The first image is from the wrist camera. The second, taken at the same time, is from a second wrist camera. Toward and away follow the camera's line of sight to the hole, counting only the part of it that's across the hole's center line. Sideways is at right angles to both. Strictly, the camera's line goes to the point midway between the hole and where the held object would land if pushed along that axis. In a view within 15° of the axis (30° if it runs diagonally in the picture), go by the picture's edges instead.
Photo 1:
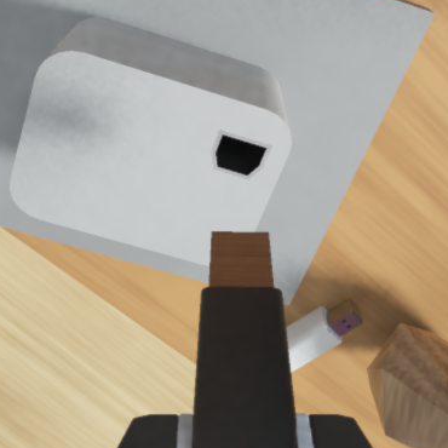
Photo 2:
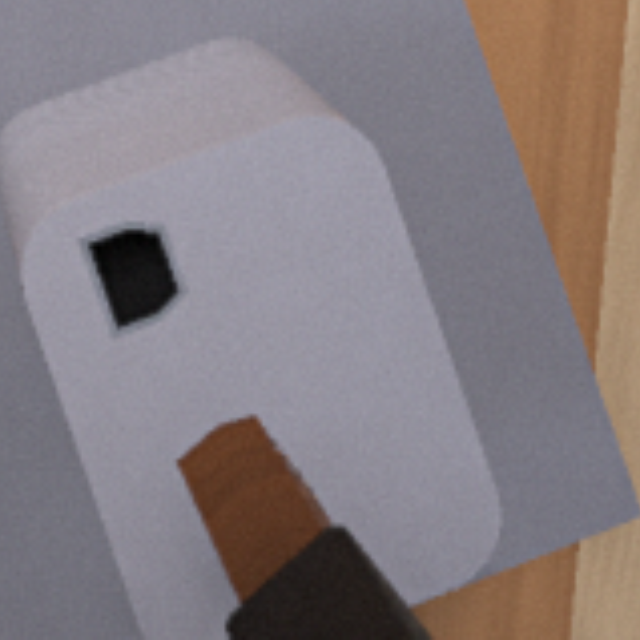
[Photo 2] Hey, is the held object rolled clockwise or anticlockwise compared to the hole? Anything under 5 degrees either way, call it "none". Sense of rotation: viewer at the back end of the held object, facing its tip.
Anticlockwise
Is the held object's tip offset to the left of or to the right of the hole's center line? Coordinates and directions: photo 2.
Right
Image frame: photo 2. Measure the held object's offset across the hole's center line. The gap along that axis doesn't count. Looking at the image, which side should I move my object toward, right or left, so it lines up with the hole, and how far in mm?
Left, 1.7 mm
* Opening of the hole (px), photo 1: x=238, y=156
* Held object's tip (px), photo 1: x=239, y=248
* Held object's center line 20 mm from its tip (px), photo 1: x=241, y=327
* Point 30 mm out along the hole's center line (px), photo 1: x=241, y=227
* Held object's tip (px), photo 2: x=244, y=474
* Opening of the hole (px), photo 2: x=135, y=273
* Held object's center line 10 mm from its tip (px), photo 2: x=290, y=560
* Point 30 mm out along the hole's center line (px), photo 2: x=213, y=442
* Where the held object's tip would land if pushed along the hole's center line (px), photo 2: x=146, y=270
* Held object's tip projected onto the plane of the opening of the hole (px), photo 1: x=236, y=161
